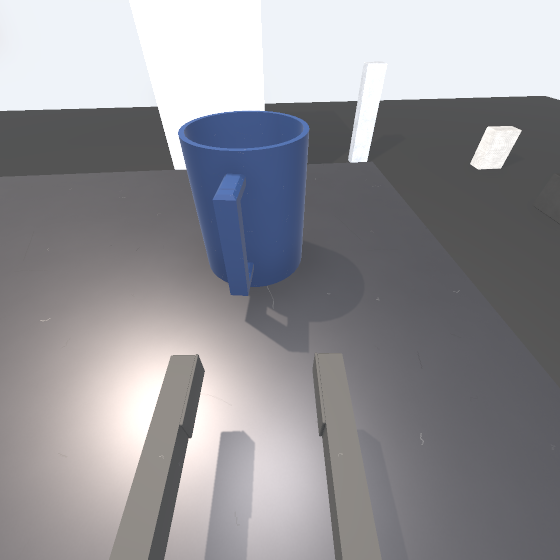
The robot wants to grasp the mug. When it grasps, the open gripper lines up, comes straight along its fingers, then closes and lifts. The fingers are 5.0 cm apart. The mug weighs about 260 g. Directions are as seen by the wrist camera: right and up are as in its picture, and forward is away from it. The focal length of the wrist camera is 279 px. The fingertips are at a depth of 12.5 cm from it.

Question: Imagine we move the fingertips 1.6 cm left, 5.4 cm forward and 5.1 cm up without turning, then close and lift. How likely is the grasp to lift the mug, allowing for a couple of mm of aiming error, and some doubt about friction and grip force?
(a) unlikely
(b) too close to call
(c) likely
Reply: c

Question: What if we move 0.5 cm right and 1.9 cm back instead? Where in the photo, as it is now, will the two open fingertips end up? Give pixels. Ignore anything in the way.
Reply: (200, 377) and (332, 375)

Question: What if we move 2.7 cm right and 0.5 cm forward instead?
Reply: (263, 359) and (370, 357)

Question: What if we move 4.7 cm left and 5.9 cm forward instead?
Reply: (155, 336) and (231, 335)

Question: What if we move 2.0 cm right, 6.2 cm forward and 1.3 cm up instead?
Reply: (257, 315) and (332, 314)

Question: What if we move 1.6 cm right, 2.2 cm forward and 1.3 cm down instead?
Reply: (243, 375) and (338, 374)

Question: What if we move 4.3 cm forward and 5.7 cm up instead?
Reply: (221, 246) and (304, 245)

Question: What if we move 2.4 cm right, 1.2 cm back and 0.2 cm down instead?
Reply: (253, 377) and (377, 375)

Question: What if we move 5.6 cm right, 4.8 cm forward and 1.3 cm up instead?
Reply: (313, 317) and (393, 316)
